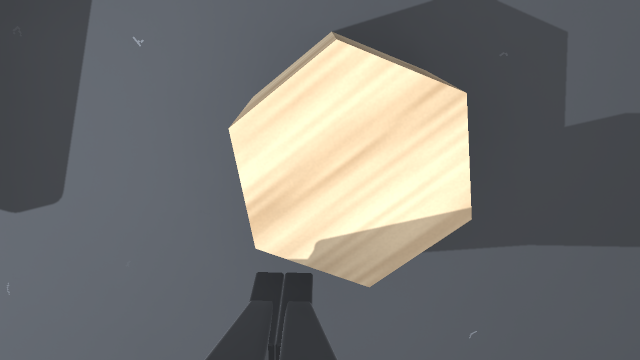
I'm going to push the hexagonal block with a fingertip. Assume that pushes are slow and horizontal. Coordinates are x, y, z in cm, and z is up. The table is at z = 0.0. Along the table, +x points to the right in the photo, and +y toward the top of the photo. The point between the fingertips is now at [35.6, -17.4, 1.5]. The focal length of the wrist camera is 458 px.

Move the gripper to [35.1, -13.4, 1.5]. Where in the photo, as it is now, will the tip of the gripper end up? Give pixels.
[265, 167]

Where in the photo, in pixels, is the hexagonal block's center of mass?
[349, 150]

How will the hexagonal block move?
It slides, and turns clockwise by about 25° (seen from above).
